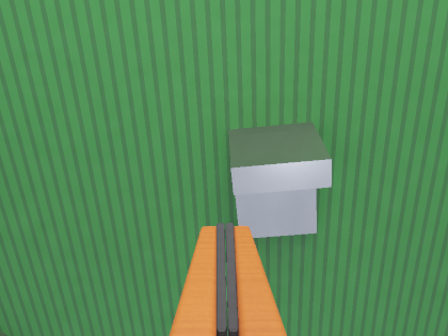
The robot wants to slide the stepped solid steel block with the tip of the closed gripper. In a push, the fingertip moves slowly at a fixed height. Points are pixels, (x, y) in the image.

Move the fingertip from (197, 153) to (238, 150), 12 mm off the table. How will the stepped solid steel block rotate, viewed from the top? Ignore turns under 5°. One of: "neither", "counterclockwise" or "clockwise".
clockwise
